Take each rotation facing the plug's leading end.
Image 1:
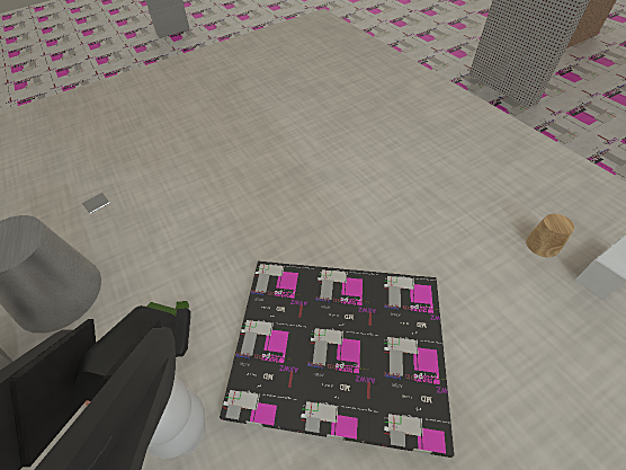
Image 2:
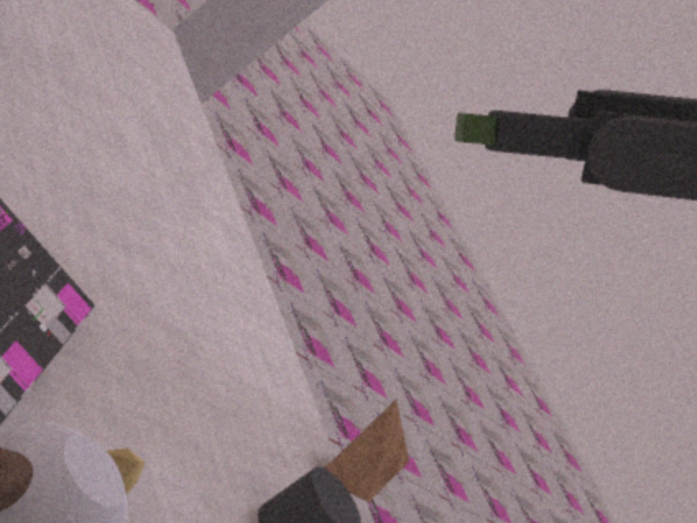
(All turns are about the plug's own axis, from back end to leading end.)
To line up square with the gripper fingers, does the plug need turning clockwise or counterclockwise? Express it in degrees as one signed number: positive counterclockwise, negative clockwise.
-17.4
